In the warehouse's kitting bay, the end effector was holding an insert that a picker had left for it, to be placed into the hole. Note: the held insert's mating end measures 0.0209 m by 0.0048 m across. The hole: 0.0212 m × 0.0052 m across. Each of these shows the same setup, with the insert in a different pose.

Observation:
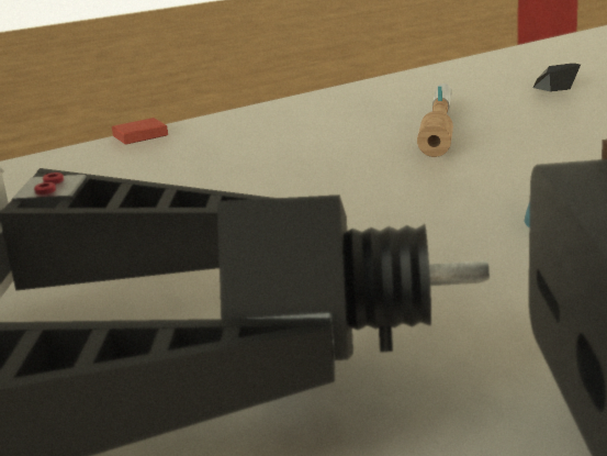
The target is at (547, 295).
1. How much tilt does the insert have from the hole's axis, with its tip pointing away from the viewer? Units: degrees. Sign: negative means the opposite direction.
-3
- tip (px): (484, 272)

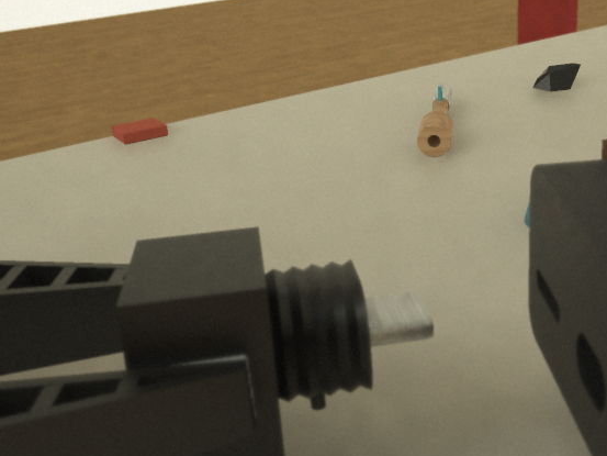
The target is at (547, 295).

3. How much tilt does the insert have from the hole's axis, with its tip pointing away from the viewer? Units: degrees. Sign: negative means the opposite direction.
4
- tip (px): (424, 313)

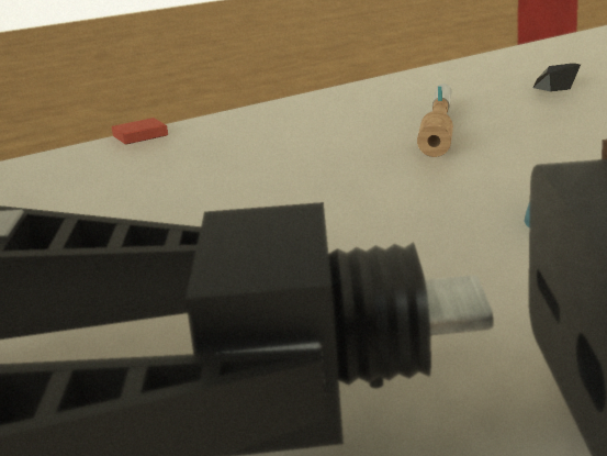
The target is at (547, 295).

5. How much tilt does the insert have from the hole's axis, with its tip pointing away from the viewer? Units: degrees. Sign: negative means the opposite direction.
0
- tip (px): (484, 301)

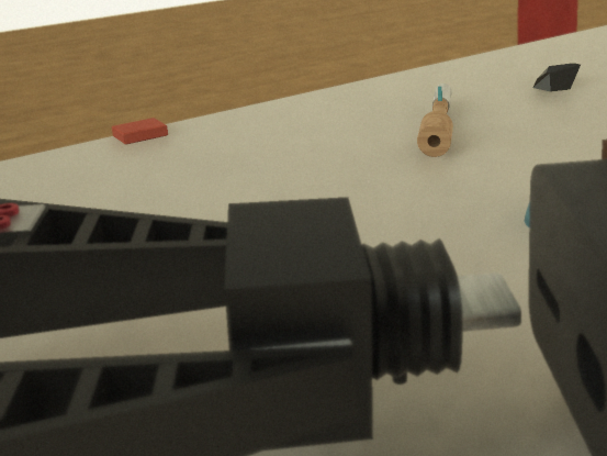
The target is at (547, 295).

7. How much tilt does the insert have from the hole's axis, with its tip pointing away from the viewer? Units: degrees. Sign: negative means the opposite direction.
3
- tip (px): (510, 298)

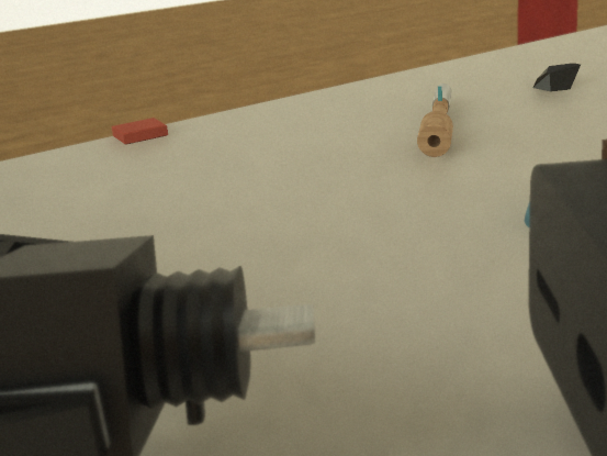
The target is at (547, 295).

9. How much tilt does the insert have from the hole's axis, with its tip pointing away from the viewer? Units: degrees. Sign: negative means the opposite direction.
0
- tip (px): (314, 323)

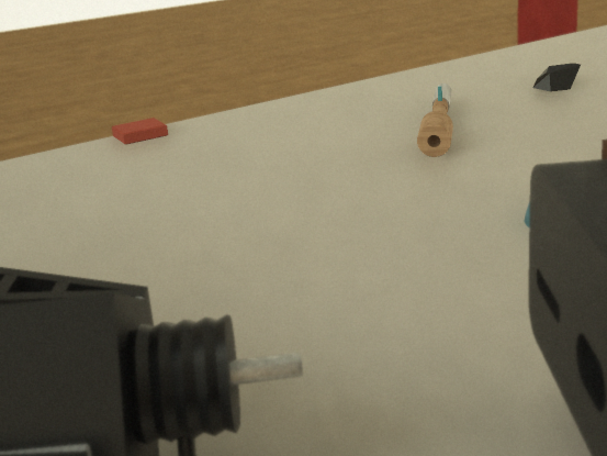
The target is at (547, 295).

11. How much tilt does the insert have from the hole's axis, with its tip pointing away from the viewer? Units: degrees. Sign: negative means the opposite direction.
2
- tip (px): (301, 363)

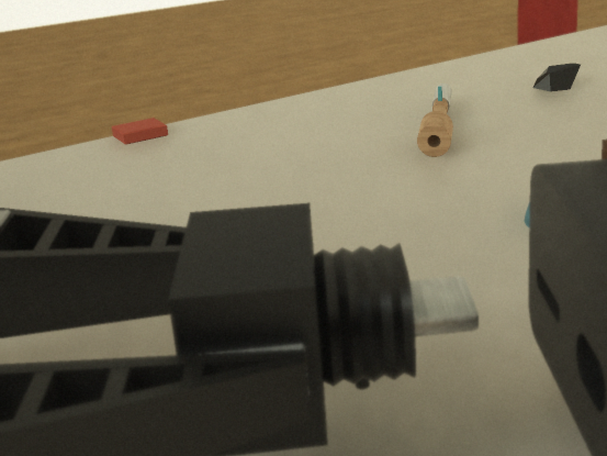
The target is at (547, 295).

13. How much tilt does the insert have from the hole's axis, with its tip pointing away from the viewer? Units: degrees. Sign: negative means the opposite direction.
0
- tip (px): (470, 302)

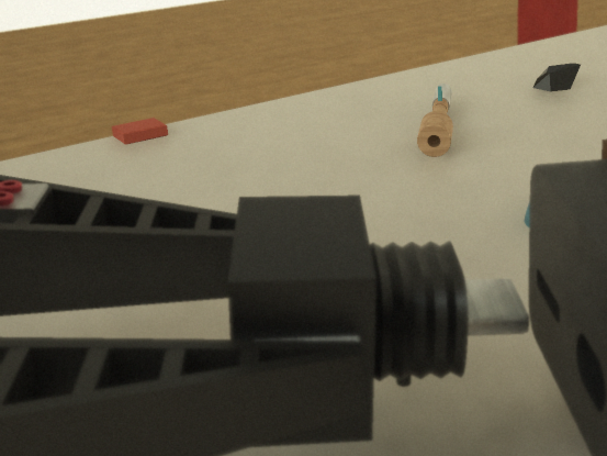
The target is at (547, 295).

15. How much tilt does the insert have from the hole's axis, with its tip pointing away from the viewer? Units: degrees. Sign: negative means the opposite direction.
2
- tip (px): (518, 304)
